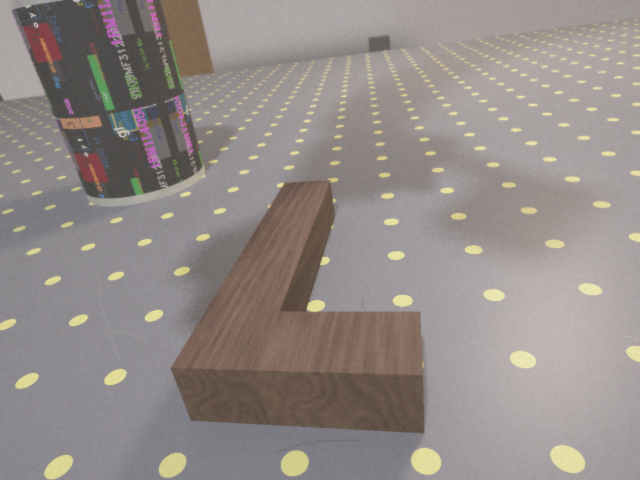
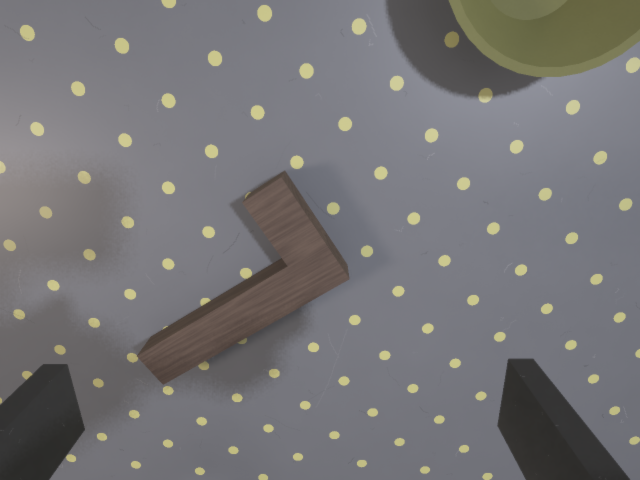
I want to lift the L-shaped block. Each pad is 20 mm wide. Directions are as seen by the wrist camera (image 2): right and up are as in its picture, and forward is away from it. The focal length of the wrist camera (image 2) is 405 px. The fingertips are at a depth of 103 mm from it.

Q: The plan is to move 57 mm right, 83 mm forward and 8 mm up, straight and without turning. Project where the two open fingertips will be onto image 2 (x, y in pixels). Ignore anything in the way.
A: (310, 307) and (543, 304)

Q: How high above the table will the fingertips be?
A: 30 mm

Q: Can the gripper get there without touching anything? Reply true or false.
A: true

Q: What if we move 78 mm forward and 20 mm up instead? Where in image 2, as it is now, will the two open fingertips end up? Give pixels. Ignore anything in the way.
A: (181, 283) and (421, 280)

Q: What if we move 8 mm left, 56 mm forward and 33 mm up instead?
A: (144, 257) and (416, 253)

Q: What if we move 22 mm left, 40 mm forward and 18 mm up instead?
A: (84, 300) and (387, 296)
